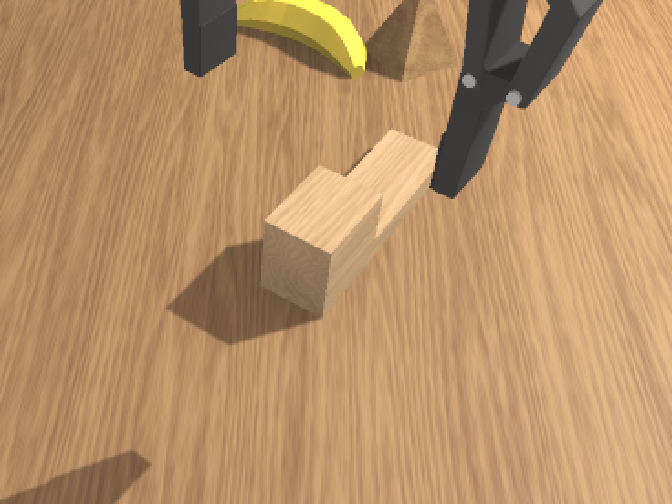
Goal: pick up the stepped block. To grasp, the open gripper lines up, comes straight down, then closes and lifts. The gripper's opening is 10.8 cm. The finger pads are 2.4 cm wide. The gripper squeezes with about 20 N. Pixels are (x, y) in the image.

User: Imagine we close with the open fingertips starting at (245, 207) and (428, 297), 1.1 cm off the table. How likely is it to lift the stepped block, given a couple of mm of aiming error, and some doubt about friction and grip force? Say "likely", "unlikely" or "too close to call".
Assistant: likely
